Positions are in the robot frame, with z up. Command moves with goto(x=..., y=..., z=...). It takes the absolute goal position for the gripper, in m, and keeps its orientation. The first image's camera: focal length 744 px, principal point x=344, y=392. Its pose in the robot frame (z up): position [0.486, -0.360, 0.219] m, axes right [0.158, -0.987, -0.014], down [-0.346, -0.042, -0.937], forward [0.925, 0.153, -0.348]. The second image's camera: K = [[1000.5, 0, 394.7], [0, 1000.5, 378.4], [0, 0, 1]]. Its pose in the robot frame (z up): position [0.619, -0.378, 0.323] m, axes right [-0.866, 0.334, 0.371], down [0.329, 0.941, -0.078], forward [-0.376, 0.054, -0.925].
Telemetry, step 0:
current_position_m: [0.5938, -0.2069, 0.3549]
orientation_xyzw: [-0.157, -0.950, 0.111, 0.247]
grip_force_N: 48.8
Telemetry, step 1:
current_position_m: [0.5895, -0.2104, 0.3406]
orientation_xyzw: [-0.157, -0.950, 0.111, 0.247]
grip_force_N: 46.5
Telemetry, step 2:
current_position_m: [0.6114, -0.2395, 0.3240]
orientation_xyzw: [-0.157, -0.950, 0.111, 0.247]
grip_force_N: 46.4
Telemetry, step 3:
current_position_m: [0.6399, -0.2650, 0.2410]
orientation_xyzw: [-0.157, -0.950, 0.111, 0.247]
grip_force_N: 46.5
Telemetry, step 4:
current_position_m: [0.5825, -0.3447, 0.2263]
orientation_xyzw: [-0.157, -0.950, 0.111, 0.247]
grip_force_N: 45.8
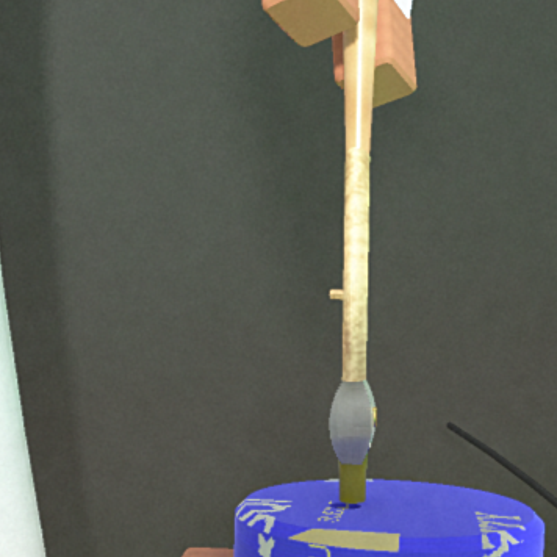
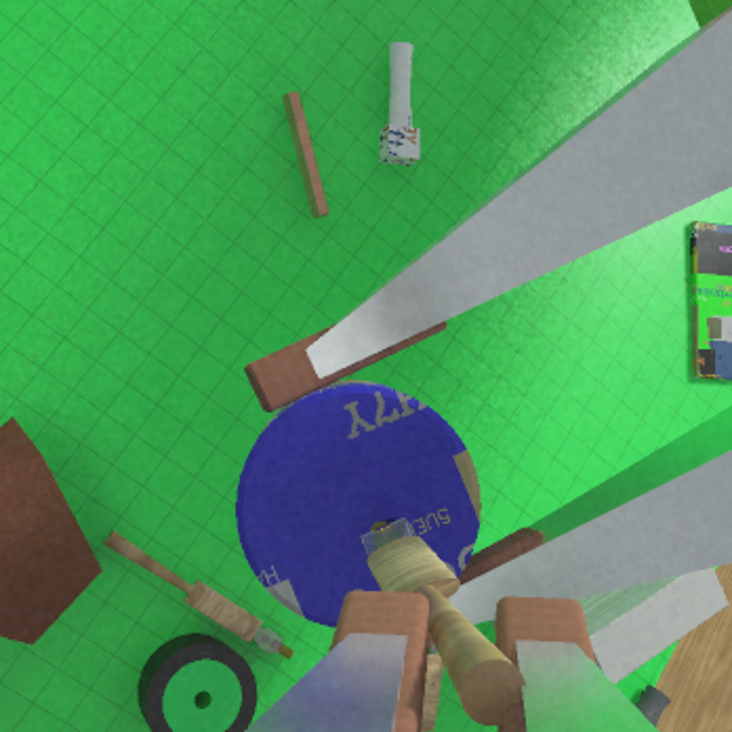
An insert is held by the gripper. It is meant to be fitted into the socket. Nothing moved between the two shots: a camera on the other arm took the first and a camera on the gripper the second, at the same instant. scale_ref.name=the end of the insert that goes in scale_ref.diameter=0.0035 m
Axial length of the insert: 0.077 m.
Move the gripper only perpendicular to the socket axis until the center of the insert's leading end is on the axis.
goto(x=0.5807, y=-0.3441, z=0.2269)
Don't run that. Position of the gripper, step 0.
[0.5938, -0.2069, 0.3549]
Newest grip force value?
45.8 N
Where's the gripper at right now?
[0.5825, -0.3447, 0.2263]
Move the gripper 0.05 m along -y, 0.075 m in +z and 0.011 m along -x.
goto(x=0.5715, y=-0.3947, z=0.3013)
